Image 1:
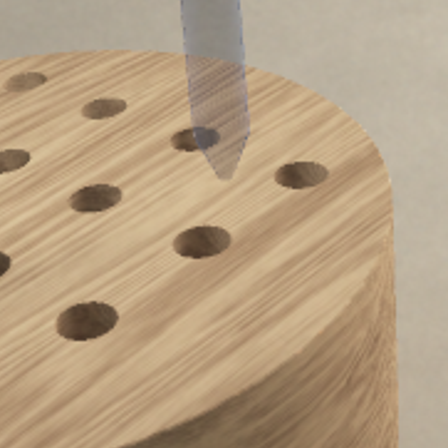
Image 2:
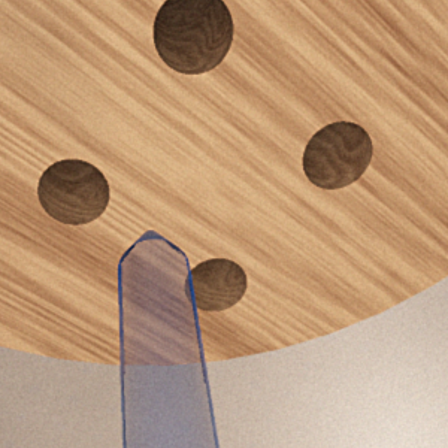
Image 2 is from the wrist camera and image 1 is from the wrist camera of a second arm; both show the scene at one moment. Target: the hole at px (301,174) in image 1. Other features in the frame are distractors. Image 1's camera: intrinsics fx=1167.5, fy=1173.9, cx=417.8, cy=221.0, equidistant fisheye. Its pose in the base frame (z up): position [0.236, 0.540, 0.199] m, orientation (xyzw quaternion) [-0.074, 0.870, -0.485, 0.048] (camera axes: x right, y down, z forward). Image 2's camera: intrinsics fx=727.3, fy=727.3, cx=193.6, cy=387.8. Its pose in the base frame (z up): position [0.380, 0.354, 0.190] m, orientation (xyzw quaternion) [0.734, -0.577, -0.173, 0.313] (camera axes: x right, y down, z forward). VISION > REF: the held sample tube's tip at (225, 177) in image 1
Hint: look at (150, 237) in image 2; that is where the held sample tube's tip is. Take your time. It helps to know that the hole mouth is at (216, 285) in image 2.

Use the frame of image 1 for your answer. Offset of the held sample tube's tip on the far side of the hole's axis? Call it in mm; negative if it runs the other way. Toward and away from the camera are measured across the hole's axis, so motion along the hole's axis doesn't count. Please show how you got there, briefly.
Image 1: tip at (225, 177), hole at (301, 174)
Image 2: tip at (150, 237), hole at (216, 285)
Let g be the gap along the axis, d the offset away from image 1's camera, and s the offset to the right in image 1
s ≈ -17.0 mm
In image 1 it looks 0.7 mm out along the axis: 0.87 g + 0.49 d + 0.02 s = 0.7
In image 2 it looks -9.3 mm across the axis (right is positive): 0.99 d - 0.16 s = -9.3
Solving: g = 8.0 mm, d = -12.1 mm
Answer: -12.1

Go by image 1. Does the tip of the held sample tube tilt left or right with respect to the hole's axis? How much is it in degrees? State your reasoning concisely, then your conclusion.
Tip at (225, 177)
30 mm back along its center line: (214, 51)
If it were straight, that would be at (212, 50)
The difference has a component of 1.6 px right
At about 4.82 px/mm, that's 1.6 / 4.82 = 0.3 mm
Its tail end leans asin(0.3 / 30) = 1° that way, so its tip points left
Answer: 1 deg left

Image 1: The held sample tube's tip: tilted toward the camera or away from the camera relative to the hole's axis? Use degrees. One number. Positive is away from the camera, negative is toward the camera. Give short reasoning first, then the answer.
Tip at (225, 177)
30 mm back along its center line: (214, 51)
If it were straight, that would be at (212, 50)
The difference has a component of 0.9 px toward the camera
At about 1.88 px/mm, that's 0.9 / 1.88 = 0.5 mm
Its tail end leans asin(0.5 / 30) = 1° that way, so its tip points away from the camera
Answer: 1
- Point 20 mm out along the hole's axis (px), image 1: (295, 96)
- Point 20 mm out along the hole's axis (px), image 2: (230, 346)
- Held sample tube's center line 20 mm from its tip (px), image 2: (157, 302)
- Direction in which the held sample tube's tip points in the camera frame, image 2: [-0.09, -0.67, 0.74]
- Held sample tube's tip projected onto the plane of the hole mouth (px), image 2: (148, 216)
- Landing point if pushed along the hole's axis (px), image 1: (228, 208)
